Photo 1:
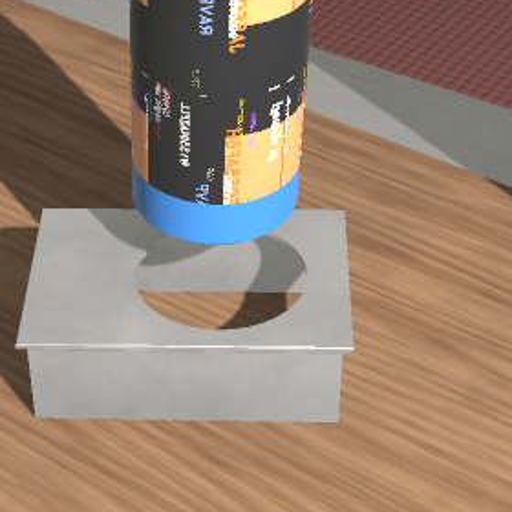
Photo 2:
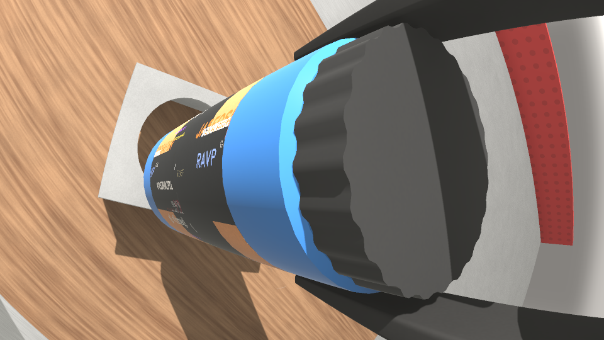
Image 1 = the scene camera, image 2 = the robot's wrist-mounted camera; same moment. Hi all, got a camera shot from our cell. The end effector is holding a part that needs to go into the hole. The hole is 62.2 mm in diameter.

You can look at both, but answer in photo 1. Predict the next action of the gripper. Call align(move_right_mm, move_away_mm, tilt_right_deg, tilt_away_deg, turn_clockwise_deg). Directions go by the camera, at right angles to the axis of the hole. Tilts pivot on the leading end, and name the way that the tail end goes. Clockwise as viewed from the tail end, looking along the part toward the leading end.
align(1.9, -18.7, -2, 3, 0)
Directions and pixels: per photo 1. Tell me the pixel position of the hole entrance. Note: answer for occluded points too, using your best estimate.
(220, 274)
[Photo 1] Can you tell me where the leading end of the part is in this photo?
(214, 195)
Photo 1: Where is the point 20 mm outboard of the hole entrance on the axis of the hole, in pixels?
(220, 229)
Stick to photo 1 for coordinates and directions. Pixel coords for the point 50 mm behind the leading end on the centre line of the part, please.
(218, 79)
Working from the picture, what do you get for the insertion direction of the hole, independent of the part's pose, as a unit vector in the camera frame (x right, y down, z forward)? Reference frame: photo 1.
[0.04, 0.77, 0.64]
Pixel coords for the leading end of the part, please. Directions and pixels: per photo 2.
(195, 180)
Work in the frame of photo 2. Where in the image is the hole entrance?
(187, 148)
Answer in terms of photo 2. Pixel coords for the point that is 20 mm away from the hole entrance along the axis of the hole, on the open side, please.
(198, 146)
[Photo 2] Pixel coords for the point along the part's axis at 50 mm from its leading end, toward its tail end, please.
(235, 176)
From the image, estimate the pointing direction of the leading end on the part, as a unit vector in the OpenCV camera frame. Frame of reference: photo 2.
[-0.61, 0.06, 0.79]
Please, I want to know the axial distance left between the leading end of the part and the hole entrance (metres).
0.021 m
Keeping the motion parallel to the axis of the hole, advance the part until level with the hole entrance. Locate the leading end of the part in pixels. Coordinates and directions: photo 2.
(183, 179)
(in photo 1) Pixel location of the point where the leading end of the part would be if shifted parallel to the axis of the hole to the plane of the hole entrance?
(215, 243)
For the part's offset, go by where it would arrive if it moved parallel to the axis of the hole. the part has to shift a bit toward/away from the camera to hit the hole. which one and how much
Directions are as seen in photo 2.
away, 3 mm
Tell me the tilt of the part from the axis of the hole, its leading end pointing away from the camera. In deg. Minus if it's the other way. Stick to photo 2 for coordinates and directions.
+1
